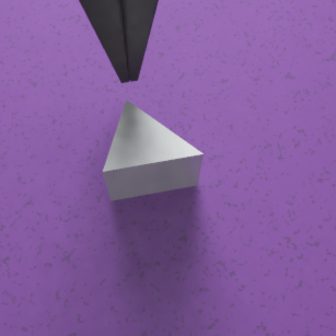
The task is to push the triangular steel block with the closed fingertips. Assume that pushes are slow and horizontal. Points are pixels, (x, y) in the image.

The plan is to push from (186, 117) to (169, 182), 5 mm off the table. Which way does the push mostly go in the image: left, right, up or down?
down

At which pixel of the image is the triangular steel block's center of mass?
(145, 158)

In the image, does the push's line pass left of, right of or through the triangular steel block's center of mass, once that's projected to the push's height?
Right of it

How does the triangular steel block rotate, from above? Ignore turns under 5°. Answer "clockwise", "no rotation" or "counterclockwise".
clockwise
